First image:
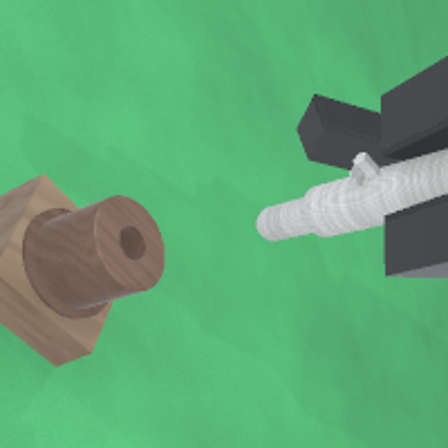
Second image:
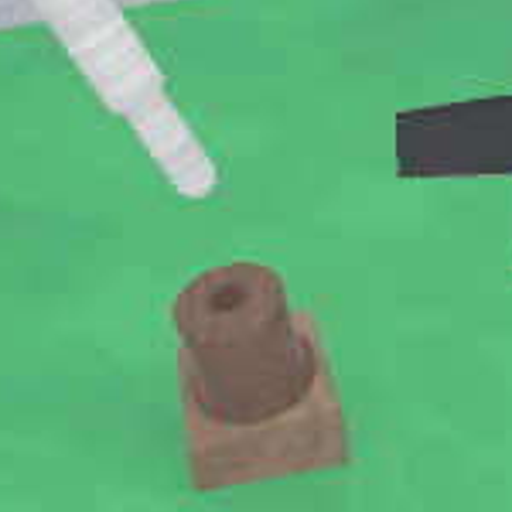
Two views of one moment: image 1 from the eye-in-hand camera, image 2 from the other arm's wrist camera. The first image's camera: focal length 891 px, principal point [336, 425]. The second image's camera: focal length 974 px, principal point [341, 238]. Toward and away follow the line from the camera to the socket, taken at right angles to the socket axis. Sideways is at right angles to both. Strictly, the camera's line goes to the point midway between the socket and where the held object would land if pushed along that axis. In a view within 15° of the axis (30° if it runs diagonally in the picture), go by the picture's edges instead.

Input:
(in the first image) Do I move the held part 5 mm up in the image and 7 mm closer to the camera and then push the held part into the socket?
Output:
Not yet. Tilt the held part's back end 19° farther from the camera, pivoting on its tip. Then make that move, and push it straight in.
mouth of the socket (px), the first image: [132, 243]
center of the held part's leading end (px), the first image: [265, 225]
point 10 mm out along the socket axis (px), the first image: [169, 230]
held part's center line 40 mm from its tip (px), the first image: [417, 187]
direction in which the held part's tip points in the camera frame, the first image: [-0.65, -0.02, 0.76]
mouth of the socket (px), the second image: [227, 298]
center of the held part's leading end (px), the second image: [203, 189]
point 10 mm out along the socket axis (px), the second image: [211, 252]
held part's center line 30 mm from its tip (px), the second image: [80, 13]
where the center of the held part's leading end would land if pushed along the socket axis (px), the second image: [248, 323]
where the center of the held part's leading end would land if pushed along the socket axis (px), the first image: [161, 258]
